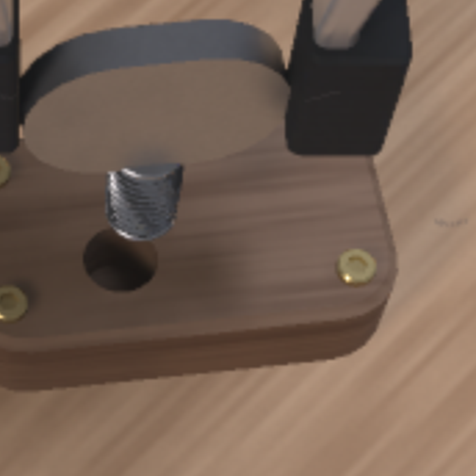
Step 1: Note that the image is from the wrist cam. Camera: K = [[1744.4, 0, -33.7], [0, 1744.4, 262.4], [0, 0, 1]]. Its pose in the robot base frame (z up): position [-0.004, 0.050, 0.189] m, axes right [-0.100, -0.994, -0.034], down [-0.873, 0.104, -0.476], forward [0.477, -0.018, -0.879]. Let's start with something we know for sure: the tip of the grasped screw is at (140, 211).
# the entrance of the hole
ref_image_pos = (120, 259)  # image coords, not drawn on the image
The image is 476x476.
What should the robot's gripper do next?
Shift the grasped screw 2 mm to the left and 1 mm away from the viewer. Then slide it straight in.
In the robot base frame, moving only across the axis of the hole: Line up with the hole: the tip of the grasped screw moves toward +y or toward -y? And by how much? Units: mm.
+y, 1 mm
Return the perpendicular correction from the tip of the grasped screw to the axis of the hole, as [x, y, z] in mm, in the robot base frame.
[1.4, 1.4, 0.0]
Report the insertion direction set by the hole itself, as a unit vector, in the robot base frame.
[0.00, 0.00, -1.00]
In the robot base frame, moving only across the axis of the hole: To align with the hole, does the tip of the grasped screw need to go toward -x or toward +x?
+x
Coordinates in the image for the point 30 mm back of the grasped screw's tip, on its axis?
(158, 49)
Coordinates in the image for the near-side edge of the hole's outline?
(117, 292)
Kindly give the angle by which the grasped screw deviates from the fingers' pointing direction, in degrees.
0°
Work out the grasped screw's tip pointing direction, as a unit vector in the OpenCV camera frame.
[0.03, 0.48, 0.88]
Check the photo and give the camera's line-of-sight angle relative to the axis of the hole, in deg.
29°
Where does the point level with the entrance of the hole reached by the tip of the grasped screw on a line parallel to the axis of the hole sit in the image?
(134, 268)
